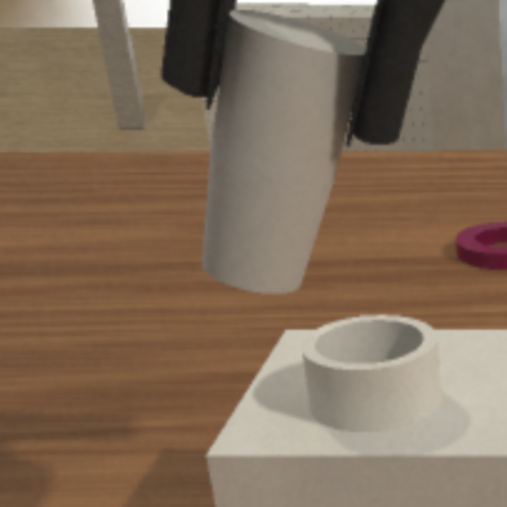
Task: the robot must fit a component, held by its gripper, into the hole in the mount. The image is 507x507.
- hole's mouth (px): [369, 341]
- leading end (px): [252, 273]
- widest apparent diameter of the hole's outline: 109 px
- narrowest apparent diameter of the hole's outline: 43 px
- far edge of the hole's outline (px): [365, 320]
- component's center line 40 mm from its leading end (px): [298, 37]
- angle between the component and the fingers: 16°
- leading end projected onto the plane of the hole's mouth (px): [269, 385]

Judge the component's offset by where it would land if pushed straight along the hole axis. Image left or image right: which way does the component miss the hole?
Image left

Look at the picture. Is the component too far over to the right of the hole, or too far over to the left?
left

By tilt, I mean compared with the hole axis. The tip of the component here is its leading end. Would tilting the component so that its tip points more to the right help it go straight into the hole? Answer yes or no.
yes

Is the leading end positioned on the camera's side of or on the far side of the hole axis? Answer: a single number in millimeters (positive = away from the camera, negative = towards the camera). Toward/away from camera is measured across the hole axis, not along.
-15

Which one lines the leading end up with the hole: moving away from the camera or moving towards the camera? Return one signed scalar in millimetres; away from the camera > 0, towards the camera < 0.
15
